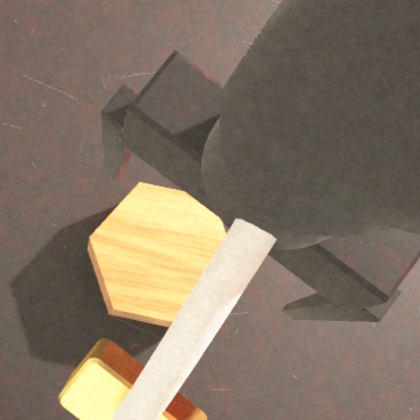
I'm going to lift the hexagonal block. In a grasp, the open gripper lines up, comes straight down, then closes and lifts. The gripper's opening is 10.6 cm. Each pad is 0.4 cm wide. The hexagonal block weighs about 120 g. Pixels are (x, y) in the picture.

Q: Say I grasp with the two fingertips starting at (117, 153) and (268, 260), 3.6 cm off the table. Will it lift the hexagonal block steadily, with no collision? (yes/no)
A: no
